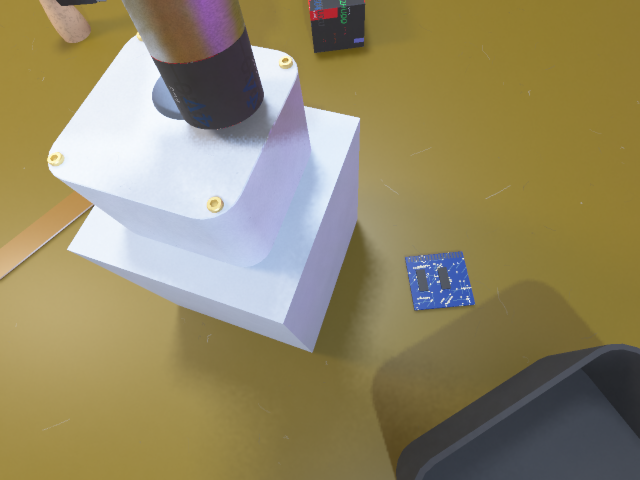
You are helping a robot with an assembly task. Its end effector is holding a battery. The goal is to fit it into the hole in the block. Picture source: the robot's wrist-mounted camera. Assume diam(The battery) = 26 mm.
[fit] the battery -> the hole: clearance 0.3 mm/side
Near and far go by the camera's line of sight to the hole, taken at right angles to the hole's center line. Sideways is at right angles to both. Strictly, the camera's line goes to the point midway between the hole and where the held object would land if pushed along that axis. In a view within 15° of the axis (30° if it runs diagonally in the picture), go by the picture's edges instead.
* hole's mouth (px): (191, 88)
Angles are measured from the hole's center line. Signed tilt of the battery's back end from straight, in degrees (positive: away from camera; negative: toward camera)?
+10°
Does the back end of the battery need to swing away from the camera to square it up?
No
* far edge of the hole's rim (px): (179, 62)
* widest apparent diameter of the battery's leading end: 85 px
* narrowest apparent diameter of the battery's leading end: 50 px
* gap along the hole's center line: 3.7 mm
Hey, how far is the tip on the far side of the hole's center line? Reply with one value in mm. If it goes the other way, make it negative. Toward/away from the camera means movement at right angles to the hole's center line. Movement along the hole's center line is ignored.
-15.2
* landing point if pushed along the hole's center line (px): (226, 110)
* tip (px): (223, 102)
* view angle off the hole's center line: 50°
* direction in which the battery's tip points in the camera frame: [0.12, 0.54, 0.83]
